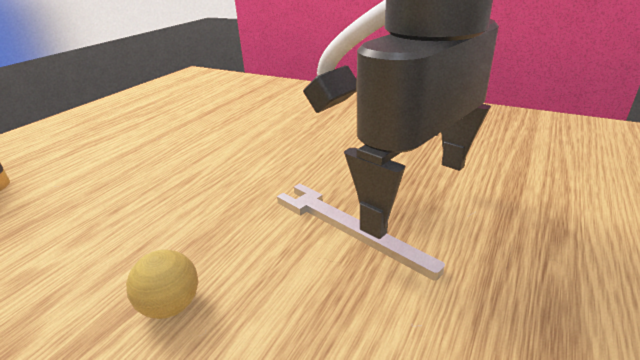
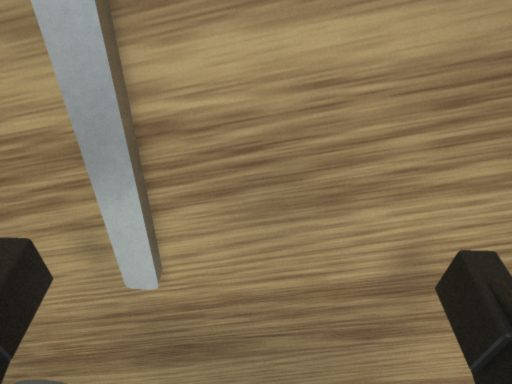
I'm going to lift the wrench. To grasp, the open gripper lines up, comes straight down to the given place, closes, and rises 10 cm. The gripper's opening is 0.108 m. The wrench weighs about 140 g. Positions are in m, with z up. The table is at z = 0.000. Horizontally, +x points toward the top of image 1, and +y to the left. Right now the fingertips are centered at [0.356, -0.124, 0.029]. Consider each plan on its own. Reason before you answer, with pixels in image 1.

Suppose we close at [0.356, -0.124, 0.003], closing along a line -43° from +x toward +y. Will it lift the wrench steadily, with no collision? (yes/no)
Open fingertips: [376, 255] and [446, 193]
Their height above the table: 0.003 m
Way in: clear.
The fingers overlap it by 0.005 m from their tips.
Width at the pads: 0.019 m
Once gripped, the pads press on it head-on.
Weight: about 140 g
Center of mass: [346, 223], 0.040 m horizontally from the middle of where it's gripped
The pads can hold that.
Answer: yes

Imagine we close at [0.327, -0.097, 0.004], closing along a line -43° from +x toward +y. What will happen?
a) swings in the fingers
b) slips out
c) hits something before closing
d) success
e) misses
Open fingertips: [341, 284] and [423, 211]
Their height above the table: 0.004 m
Way in: clear.
The fingers overlap it by 0.003 m from their tips.
Width at the pads: 0.012 m
Once gripped, the pads press on it head-on.
Weight: about 140 g
Center of mass: [346, 223], 0.040 m horizontally from the middle of where it's gripped
The pads can hold that.
Answer: d

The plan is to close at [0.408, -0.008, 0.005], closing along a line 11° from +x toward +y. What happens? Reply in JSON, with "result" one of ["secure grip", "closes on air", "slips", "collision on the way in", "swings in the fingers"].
Open fingertips: [274, 163] and [287, 224]
Their height above the table: 0.005 m
Way in: clear.
The fingers overlap it by 0.003 m from their tips.
They meet a corner or a slope.
That's too steep for friction to hold.
Answer: {"result": "slips"}

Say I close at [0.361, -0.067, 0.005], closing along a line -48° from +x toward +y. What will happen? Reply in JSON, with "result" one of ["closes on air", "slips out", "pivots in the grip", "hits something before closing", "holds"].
Open fingertips: [295, 248] and [386, 192]
Their height above the table: 0.005 m
Way in: clear.
The fingers overlap it by 0.003 m from their tips.
Width at the pads: 0.012 m
Once gripped, the pads press on it head-on.
Weight: about 140 g
Center of mass: [346, 223], 0.005 m horizontally from the middle of where it's gripped
The pads can hold that.
Answer: {"result": "holds"}

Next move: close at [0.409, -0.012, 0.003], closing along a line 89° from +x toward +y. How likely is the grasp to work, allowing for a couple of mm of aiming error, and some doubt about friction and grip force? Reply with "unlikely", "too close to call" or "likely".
Open fingertips: [228, 192] and [341, 189]
Their height above the table: 0.003 m
Way in: clear.
The fingers overlap it by 0.005 m from their tips.
They only catch its edge, so the first finger pushes it aside.
Answer: unlikely
